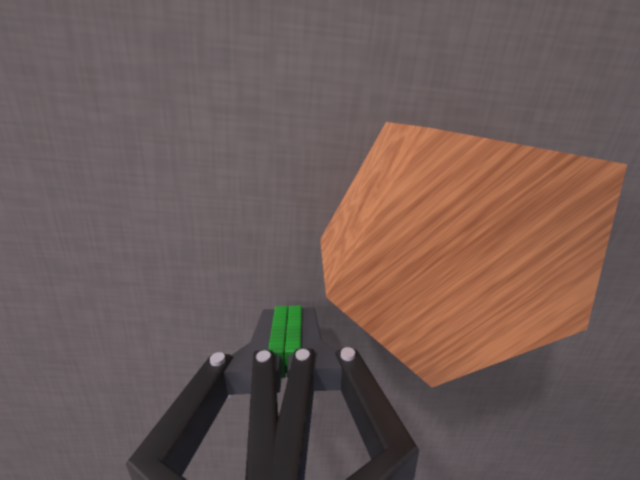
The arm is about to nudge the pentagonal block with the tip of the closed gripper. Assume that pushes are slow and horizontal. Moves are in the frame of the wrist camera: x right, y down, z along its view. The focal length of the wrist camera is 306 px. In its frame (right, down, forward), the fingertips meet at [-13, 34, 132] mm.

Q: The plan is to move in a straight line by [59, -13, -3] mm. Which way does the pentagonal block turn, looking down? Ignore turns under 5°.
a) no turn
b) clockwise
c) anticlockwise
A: c

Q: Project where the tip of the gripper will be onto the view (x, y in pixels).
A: [428, 288]
